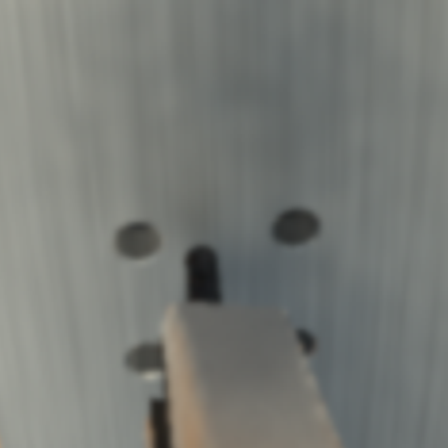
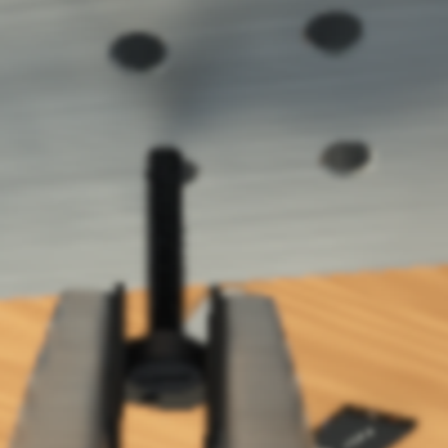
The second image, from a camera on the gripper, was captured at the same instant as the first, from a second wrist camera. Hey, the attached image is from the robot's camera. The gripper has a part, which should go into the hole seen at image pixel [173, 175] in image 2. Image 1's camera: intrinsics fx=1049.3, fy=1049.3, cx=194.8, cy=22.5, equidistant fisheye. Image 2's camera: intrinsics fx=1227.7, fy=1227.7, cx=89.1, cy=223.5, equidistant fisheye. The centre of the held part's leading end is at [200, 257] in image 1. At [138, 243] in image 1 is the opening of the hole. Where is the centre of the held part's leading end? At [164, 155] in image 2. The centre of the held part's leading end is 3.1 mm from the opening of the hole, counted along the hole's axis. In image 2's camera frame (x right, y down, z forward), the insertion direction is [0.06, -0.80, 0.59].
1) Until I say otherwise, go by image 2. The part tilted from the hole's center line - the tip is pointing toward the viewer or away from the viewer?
Toward
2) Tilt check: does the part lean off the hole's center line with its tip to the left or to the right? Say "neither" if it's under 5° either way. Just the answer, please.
neither
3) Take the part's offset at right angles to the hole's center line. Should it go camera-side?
No.
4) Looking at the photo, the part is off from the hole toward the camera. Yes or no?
Yes
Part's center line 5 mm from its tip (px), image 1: [202, 283]
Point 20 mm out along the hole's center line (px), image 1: [146, 354]
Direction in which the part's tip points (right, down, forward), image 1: [-0.04, -0.42, 0.91]
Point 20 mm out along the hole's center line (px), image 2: [168, 332]
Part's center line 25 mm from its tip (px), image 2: [165, 372]
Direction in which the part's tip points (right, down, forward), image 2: [0.03, -0.83, 0.56]
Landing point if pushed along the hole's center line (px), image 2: [165, 132]
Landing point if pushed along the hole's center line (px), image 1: [198, 241]
